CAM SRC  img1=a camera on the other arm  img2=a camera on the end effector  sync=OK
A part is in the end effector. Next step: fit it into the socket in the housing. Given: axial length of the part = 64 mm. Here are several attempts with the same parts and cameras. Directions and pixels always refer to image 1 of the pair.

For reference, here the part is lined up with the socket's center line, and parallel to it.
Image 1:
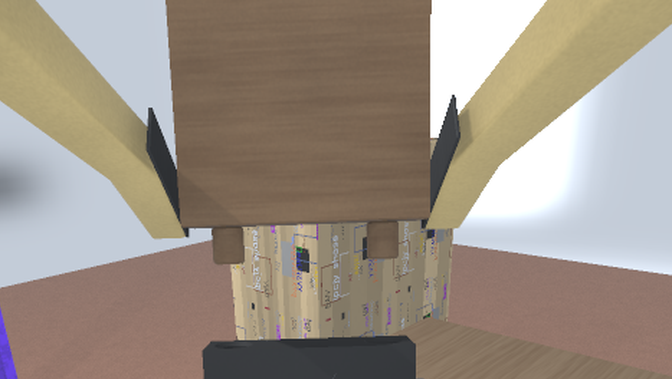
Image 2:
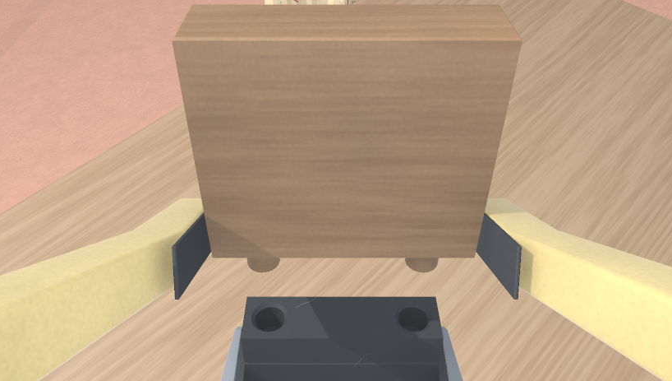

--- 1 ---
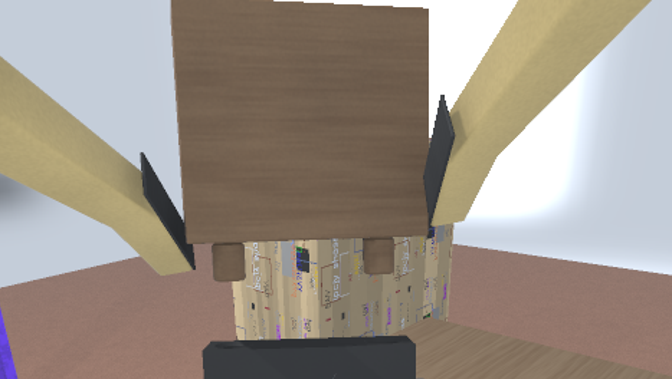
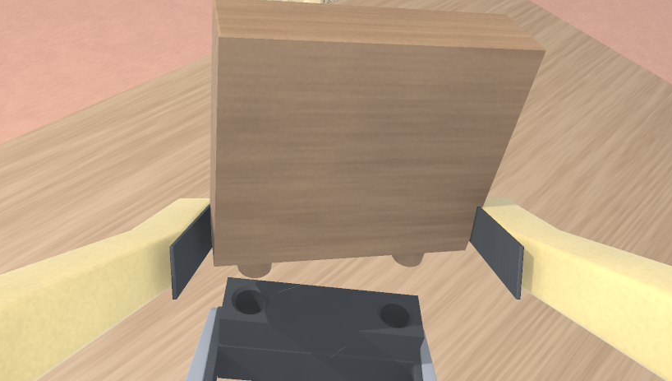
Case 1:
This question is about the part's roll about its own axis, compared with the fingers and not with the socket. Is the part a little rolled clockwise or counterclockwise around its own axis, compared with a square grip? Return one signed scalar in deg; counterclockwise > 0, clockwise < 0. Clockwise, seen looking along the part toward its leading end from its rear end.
13
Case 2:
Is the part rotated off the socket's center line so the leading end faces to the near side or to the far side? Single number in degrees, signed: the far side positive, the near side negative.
0

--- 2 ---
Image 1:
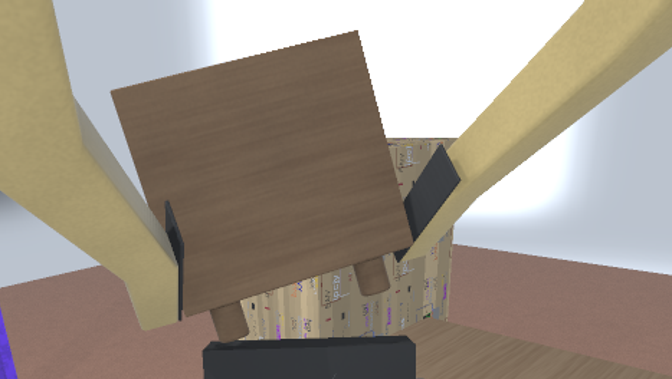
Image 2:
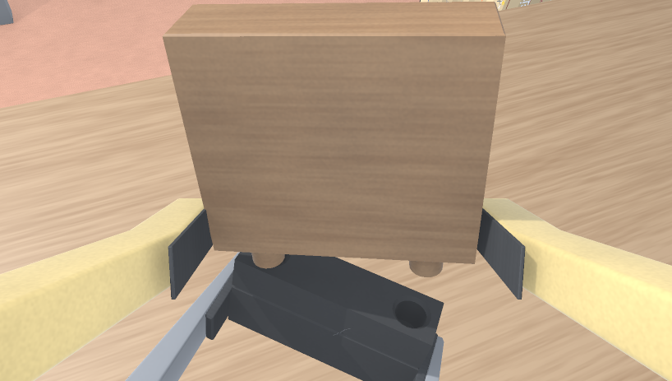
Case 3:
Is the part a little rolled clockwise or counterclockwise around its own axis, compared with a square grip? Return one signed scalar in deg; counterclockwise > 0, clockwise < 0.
-7

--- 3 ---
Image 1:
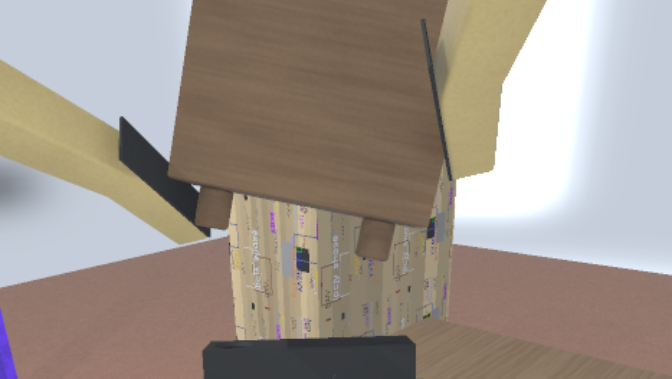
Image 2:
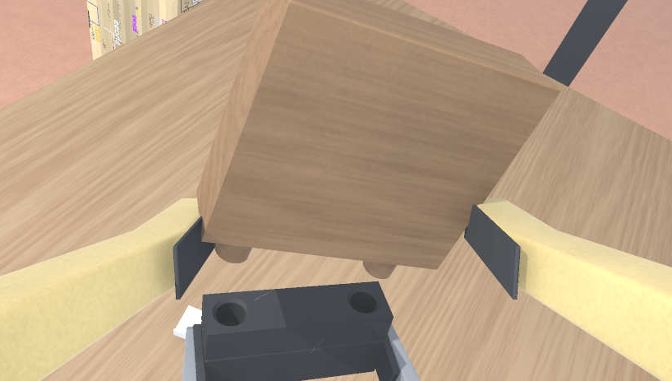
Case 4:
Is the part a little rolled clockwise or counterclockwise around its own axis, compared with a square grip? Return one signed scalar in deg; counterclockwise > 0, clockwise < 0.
15
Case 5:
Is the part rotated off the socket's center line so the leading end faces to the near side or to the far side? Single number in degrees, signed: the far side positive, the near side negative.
1

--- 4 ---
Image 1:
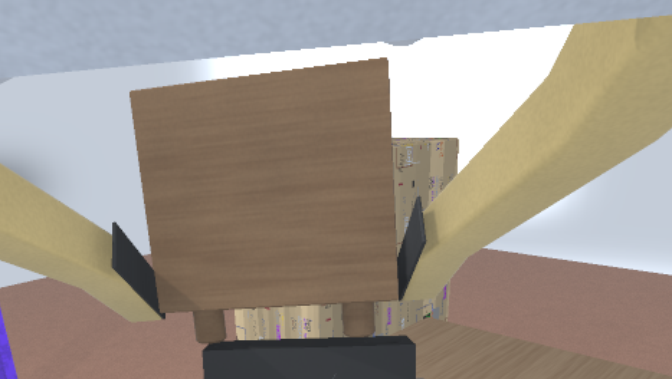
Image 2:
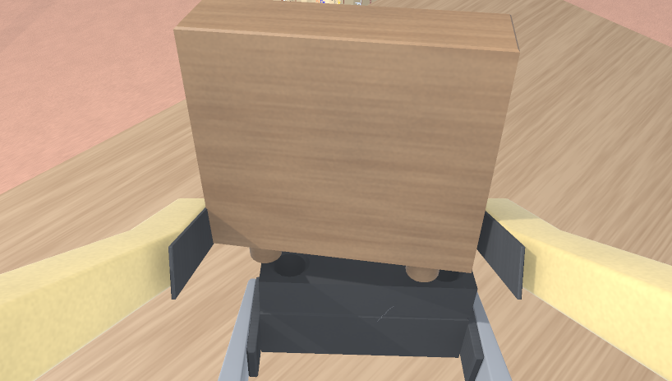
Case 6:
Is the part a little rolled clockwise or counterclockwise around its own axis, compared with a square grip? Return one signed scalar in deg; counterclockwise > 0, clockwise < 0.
-9
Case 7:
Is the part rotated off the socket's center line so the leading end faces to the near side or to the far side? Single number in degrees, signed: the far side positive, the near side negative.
3
